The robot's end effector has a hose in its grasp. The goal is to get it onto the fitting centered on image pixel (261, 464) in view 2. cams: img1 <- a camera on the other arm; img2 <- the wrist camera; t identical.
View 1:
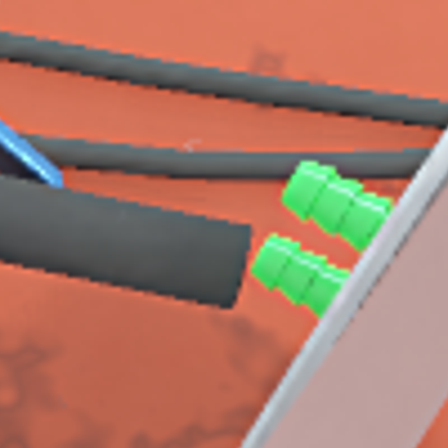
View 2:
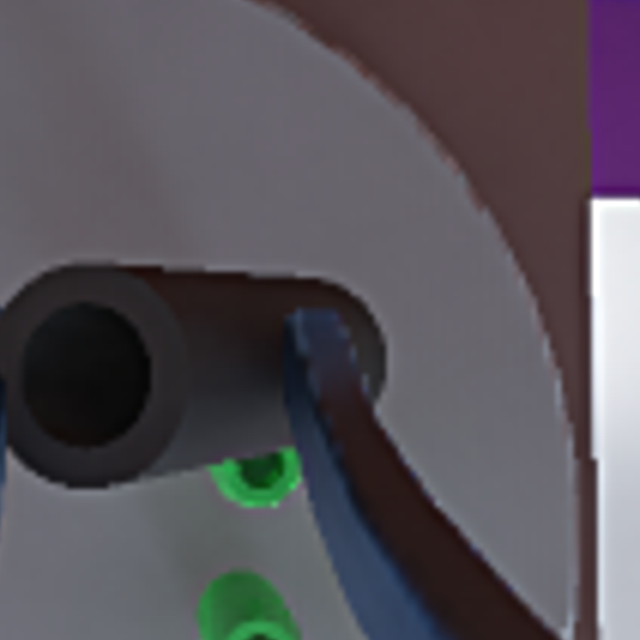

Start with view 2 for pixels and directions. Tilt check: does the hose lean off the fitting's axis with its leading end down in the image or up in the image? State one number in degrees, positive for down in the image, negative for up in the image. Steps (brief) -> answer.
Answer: Leading end at (309, 359)
30 mm back along its center line: (184, 368)
If it were straight, that would be at (365, 399)
The difference has a component of 28.2 px up in the image
At about 16.53 px/mm, that's 28.2 / 16.53 = 1.7 mm
Its tail end leans asin(1.7 / 30) = 3° that way, so its leading end points down in the image
So: 3

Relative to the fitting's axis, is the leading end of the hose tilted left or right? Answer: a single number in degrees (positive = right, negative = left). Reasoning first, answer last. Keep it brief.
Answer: Leading end at (309, 359)
30 mm back along its center line: (184, 368)
If it were straight, that would be at (365, 399)
The difference has a component of 177.3 px left
At about 16.04 px/mm, that's 177.3 / 16.04 = 11.1 mm
Its tail end leans asin(11.1 / 30) = 22° that way, so its leading end points right
So: 22

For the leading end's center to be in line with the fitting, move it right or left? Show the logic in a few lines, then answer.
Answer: Leading end at (309, 359), fitting at (261, 464)
Gap along the axis ≈ 2.3 mm
Pushed straight on, it lands at (305, 357)
Its miss has a component of 45.8 px right
Scale that way ≈ 13.06 px/mm
Offset = 45.8 / 13.06 = 3.5 mm
So: Left

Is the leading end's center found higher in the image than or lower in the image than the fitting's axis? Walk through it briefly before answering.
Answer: Leading end at (309, 359), fitting at (261, 464)
Gap along the axis ≈ 2.3 mm
Pushed straight on, it lands at (305, 357)
Its miss has a component of 107.1 px up in the image
Scale that way ≈ 13.49 px/mm
Offset = 107.1 / 13.49 = 7.9 mm
So: Higher
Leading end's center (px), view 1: (242, 268)
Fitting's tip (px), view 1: (261, 253)
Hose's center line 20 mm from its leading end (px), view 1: (103, 240)
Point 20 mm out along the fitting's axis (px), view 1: (136, 183)
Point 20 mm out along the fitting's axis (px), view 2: (289, 503)
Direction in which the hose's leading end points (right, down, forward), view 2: [0.35, 0.21, 0.91]
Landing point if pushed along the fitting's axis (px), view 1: (256, 276)
